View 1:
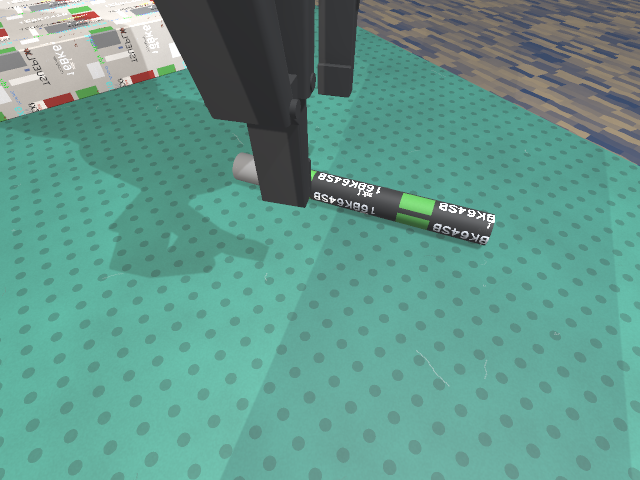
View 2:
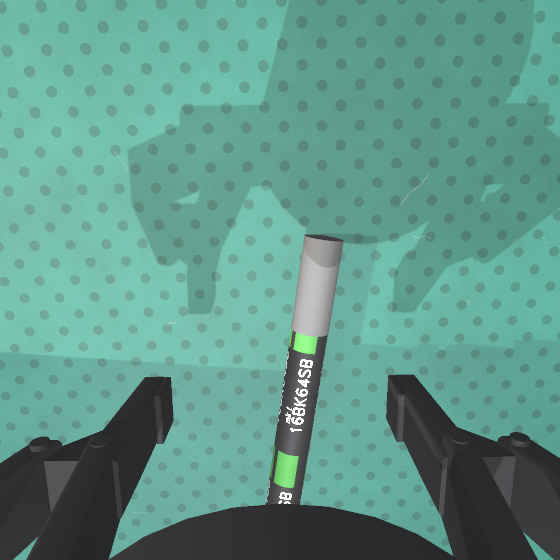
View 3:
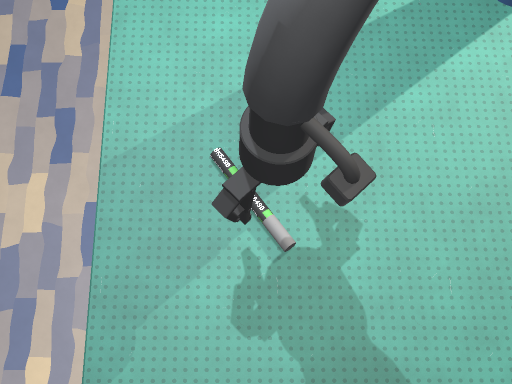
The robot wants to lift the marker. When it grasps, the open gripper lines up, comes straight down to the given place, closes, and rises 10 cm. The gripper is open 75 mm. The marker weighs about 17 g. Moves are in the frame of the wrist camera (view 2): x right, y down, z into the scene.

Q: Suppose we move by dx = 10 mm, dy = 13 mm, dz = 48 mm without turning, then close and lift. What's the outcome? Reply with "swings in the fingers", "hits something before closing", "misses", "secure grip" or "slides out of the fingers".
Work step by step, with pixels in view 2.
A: Open fingertips: (219, 400) and (384, 398)
Their height above the table: 3 mm
Way in: clear.
The fingers overlap it by 13 mm from their tips.
Width at the pads: 17 mm
Once gripped, the pads press on it head-on.
Weight: about 17 g
Center of mass: (299, 393), 6 mm horizontally from the middle of where it's gripped
The pads can hold that.
Answer: secure grip

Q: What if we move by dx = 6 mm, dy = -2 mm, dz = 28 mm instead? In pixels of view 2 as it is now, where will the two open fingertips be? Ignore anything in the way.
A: (204, 377) and (386, 375)

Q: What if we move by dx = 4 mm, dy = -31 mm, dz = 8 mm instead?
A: (188, 309) and (392, 307)

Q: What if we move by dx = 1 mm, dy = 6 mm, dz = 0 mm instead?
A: (175, 416) and (389, 414)

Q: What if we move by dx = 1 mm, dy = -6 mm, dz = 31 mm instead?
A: (191, 365) and (371, 363)

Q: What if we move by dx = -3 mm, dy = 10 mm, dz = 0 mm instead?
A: (163, 428) and (377, 426)
